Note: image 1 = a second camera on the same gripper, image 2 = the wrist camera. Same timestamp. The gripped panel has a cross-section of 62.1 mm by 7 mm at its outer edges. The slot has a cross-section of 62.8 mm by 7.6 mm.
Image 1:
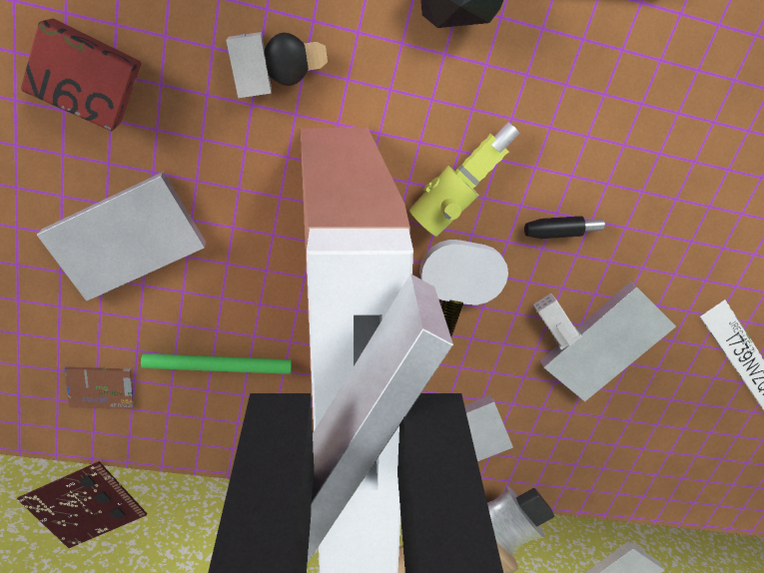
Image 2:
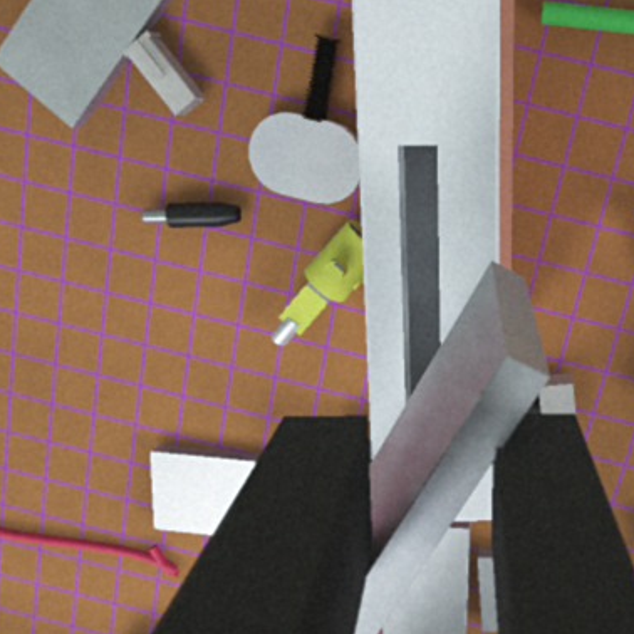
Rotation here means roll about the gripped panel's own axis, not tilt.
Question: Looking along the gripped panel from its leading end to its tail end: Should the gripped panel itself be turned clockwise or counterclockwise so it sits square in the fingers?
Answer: clockwise
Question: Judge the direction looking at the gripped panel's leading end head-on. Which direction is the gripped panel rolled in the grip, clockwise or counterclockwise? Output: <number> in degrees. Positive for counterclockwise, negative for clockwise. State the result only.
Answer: 29
